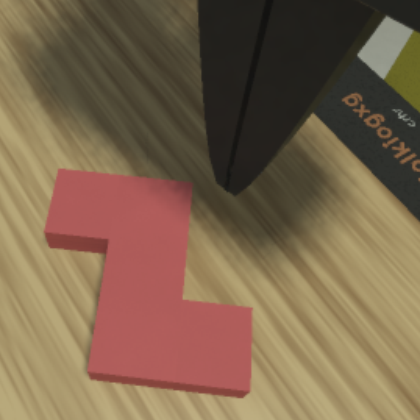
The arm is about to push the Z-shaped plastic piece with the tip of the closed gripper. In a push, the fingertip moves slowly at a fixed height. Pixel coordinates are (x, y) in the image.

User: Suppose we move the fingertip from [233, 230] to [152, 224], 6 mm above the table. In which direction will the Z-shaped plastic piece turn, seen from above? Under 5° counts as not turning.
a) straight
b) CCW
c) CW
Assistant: b
